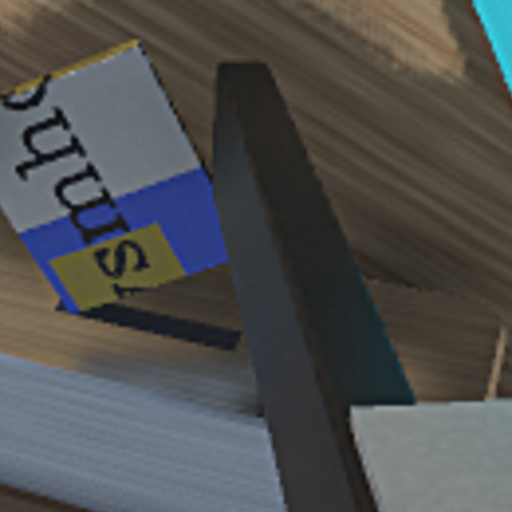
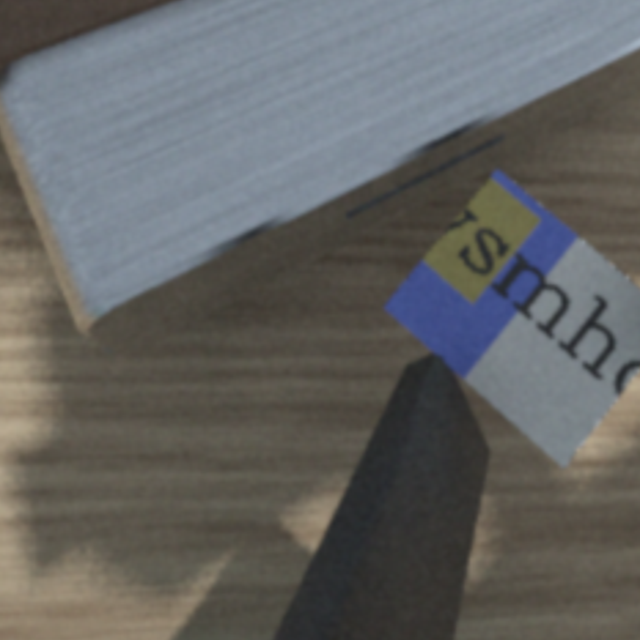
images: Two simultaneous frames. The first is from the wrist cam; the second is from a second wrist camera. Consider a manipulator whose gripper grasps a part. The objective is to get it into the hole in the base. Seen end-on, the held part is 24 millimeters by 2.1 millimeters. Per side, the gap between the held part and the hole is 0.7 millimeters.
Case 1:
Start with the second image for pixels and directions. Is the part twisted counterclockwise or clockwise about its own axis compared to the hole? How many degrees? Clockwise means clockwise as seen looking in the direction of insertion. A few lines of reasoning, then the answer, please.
Across its leading end, its midline runs from [384, 306] to [498, 169]
Matched to the hole, that would run from [381, 304] to [497, 175]
So it's rolled about 23° counterclockwise
Answer: 23° counterclockwise

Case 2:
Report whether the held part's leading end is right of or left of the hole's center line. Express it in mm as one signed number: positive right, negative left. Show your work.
Leading end at [442, 236], hole at [428, 174]
Gap along the axis ≈ 8.9 mm
Pushed straight in, it lands at [412, 182]
Its miss has a component of 17.8 px left
Scale that way ≈ 7.23 px/mm
Offset = 17.8 / 7.23 = 2.5 mm
Answer: -2.5

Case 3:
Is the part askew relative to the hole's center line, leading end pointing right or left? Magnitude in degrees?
19° left

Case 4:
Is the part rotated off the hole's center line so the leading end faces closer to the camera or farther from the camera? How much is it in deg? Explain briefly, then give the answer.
If it were straight, the part would be seen about 79° from end-on
It's seen about 83° from end-on
Its tail end leans 83 - 79 = 4° farther from the camera, so its leading end points closer to the camera
Answer: 4° closer
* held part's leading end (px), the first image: [157, 281]
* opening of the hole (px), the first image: [146, 321]
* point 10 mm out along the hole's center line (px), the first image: [138, 270]
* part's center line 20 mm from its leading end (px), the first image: [88, 161]
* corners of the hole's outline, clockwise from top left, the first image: [64, 292], [242, 331], [234, 351], [54, 310]
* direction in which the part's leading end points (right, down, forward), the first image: [0.44, 0.79, 0.42]
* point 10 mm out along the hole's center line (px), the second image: [462, 235]
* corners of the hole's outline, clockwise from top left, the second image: [345, 212], [506, 132], [502, 140], [345, 220]
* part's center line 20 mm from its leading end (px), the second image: [552, 332]
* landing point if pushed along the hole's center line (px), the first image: [164, 325]

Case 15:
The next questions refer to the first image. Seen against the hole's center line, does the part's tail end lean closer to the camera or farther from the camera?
farther
